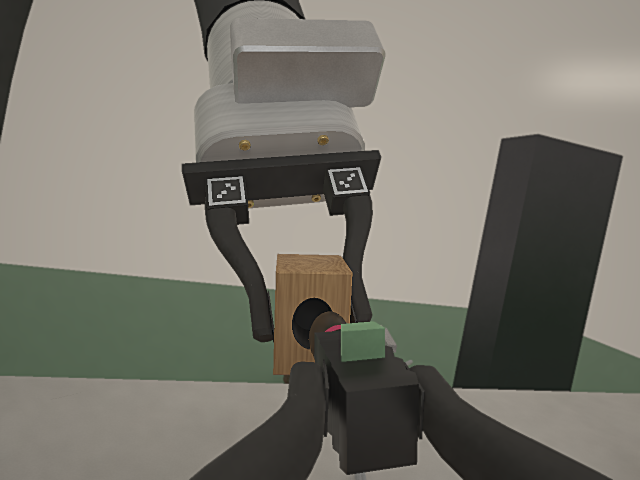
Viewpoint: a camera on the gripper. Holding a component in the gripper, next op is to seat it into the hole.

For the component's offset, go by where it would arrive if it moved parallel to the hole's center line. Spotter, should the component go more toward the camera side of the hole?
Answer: No
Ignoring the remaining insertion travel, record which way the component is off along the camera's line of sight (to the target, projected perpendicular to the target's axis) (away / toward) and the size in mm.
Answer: Toward, 4.2 mm
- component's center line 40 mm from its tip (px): (371, 409)
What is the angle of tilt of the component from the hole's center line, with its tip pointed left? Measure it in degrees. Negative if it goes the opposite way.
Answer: 7
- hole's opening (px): (313, 324)
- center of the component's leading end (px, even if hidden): (328, 336)
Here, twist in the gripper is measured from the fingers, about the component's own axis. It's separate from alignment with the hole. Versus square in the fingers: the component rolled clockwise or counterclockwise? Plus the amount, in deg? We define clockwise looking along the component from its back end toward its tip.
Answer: counterclockwise, 3°
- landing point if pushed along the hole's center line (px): (321, 310)
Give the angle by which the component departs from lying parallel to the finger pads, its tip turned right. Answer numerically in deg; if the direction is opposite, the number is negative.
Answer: -10
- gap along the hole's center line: 25.2 mm
